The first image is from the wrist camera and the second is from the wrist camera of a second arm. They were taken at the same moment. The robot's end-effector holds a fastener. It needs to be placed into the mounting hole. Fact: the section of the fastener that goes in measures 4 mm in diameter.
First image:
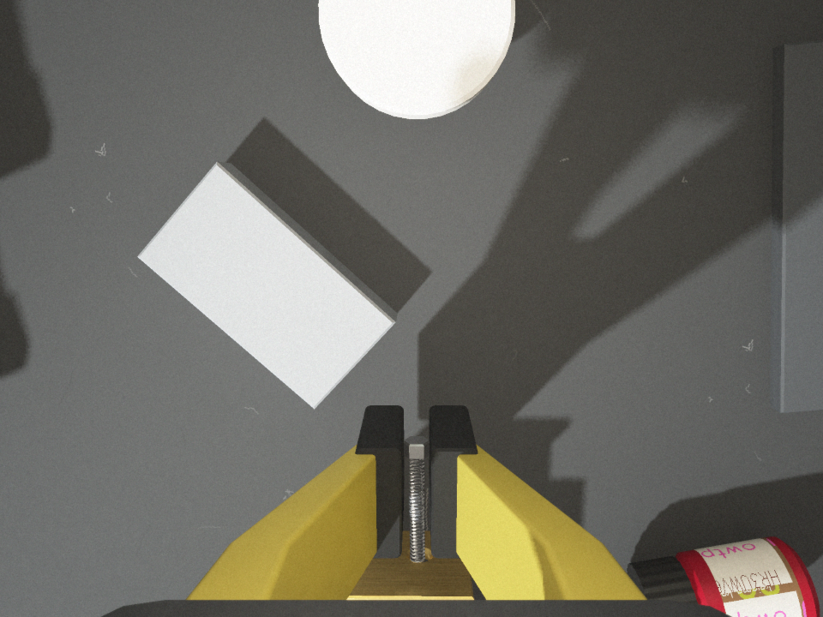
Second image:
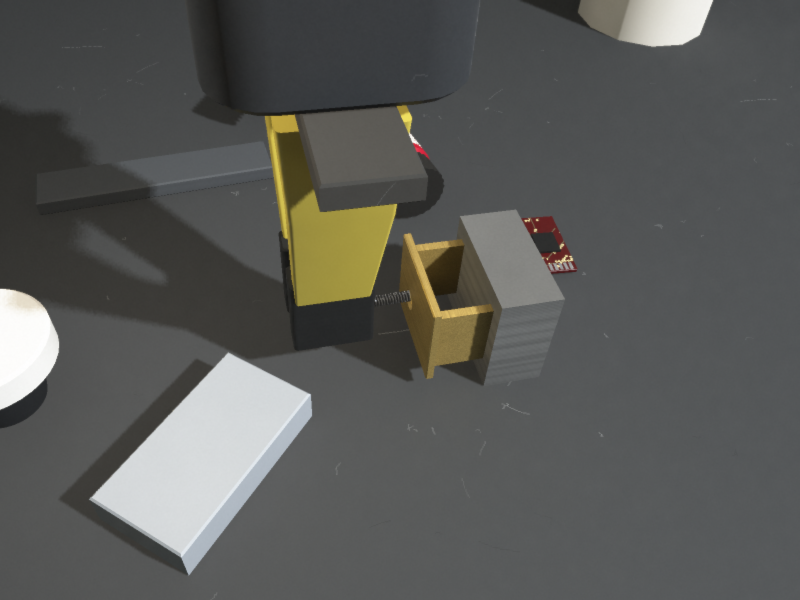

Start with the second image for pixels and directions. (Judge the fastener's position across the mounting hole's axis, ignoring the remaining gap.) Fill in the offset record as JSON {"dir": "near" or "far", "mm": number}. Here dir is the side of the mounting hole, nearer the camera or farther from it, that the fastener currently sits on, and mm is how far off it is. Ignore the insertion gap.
{"dir": "near", "mm": 2}
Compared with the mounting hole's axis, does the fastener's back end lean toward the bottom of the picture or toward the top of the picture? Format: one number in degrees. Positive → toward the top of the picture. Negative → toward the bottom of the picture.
-1
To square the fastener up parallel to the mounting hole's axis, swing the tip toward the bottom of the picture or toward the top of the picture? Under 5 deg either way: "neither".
neither
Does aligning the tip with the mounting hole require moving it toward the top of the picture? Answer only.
No
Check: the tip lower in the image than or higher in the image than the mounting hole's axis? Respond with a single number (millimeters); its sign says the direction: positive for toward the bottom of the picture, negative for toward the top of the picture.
-1
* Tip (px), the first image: [417, 559]
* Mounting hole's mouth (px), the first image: [419, 554]
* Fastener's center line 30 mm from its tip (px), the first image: [416, 446]
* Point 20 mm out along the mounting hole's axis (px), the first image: [419, 482]
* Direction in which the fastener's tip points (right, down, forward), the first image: [0.01, 0.99, 0.16]
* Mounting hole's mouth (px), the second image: [409, 299]
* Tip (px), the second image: [409, 295]
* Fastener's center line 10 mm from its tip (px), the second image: [379, 300]
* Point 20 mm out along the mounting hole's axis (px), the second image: [349, 308]
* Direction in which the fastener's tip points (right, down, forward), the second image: [0.97, -0.16, 0.19]
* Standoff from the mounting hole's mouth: 0 mm
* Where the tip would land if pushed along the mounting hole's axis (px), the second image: [410, 295]
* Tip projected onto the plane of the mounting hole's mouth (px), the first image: [417, 560]
